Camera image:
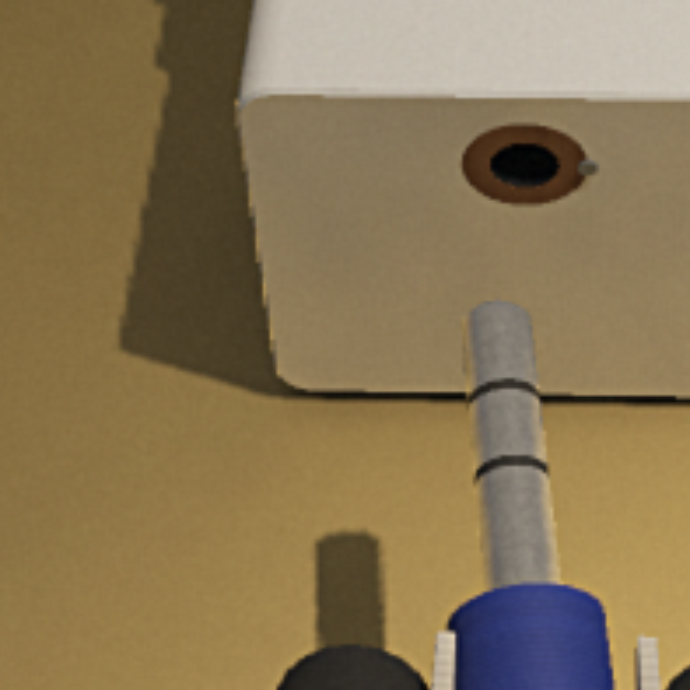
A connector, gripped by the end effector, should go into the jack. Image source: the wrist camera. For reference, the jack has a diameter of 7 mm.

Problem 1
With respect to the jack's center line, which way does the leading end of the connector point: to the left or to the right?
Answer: Left

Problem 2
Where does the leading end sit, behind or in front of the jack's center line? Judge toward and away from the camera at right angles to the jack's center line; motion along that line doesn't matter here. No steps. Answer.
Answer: In front

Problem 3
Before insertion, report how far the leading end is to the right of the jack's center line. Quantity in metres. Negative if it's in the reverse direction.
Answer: -0.0024

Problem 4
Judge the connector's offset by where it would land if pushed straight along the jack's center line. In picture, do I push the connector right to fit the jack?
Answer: Yes

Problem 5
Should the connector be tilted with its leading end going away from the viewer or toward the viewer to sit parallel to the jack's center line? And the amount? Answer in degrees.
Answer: 0 degrees

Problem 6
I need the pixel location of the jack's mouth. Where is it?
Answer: (524, 165)

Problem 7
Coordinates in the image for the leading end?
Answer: (495, 314)

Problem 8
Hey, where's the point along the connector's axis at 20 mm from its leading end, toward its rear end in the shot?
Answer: (514, 511)

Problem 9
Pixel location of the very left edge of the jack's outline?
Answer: (489, 164)

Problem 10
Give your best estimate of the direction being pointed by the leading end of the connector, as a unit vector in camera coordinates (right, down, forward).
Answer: [-0.09, -0.71, 0.70]

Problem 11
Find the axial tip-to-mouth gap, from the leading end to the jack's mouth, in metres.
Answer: 0.0213

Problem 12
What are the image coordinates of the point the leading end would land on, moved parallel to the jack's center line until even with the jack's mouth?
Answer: (501, 135)
